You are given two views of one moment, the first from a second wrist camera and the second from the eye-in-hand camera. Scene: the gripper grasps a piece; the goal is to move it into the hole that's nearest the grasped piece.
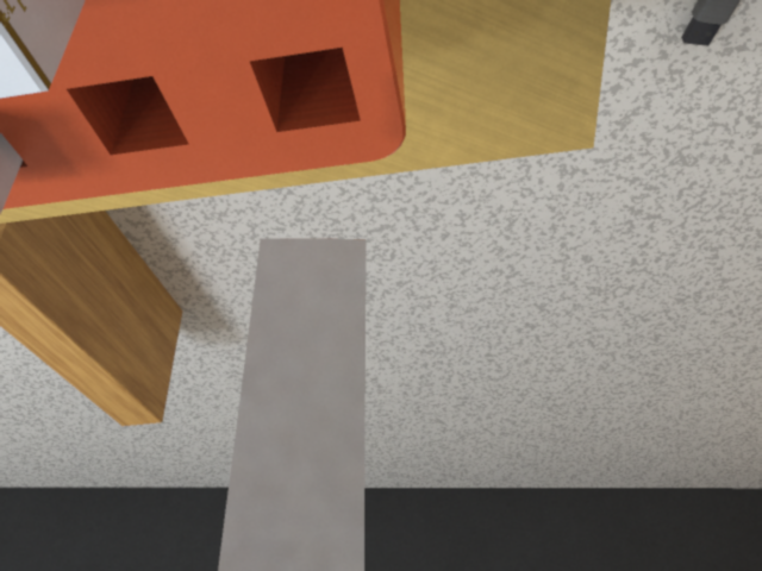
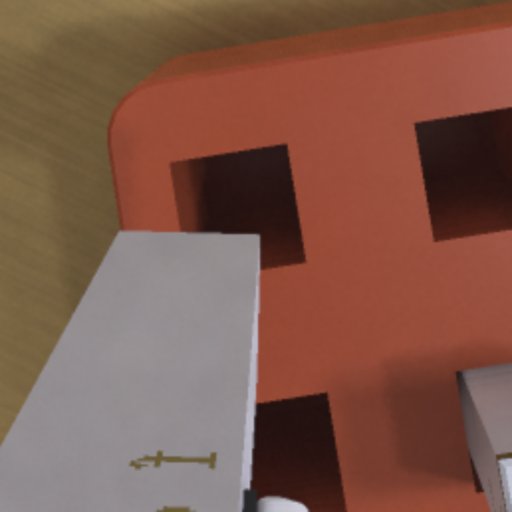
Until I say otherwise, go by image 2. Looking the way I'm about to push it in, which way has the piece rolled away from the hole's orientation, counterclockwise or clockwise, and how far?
Clockwise, 10.7°.
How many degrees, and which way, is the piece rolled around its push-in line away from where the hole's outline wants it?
10.7° clockwise.
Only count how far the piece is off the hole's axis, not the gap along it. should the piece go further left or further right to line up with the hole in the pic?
further right
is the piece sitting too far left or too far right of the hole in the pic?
too far left
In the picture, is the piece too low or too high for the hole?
It's too low in the picture.
